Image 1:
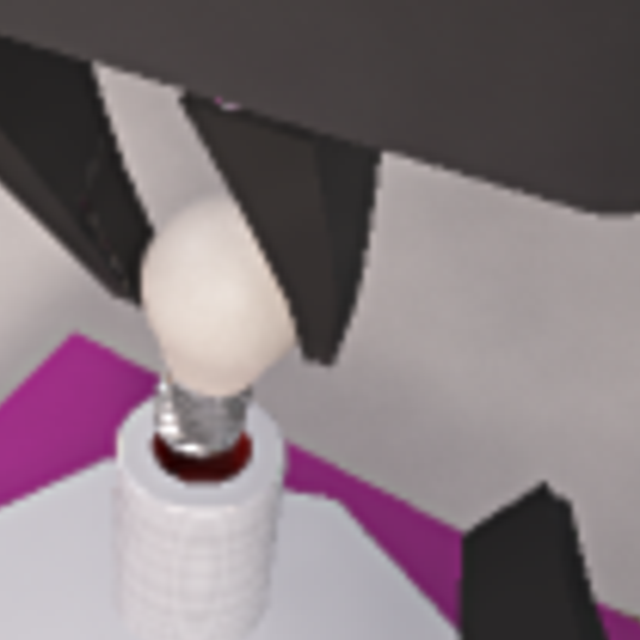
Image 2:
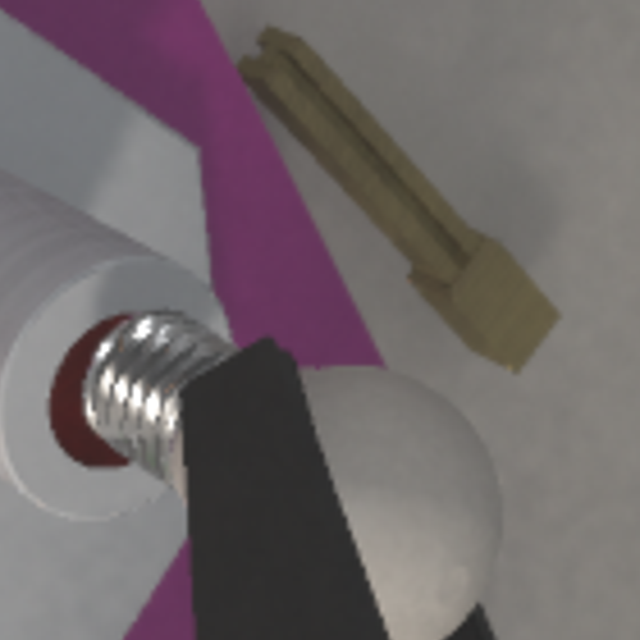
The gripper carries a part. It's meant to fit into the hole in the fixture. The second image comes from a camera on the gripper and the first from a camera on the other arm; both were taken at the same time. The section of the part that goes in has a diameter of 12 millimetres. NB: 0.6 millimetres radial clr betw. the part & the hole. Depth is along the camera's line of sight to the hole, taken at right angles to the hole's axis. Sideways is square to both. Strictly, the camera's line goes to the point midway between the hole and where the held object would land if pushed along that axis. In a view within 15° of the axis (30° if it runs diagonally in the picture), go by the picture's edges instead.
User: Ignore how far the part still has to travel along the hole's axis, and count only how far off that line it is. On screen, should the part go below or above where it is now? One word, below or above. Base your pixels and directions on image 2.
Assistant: below

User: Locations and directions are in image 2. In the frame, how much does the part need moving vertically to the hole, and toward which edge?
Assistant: 2 mm, toward the bottom edge

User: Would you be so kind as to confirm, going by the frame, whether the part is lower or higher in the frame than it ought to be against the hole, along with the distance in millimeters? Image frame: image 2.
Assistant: Higher, 2 mm

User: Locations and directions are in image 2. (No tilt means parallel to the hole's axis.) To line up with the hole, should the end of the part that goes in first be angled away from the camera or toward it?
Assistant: away

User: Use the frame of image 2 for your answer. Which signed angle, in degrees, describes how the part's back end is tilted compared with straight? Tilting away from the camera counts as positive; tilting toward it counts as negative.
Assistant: +6.4°

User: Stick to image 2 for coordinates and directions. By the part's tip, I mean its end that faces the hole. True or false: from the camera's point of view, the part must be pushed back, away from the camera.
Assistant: True

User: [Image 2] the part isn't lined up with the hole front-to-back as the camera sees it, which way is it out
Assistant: forward, toward the camera
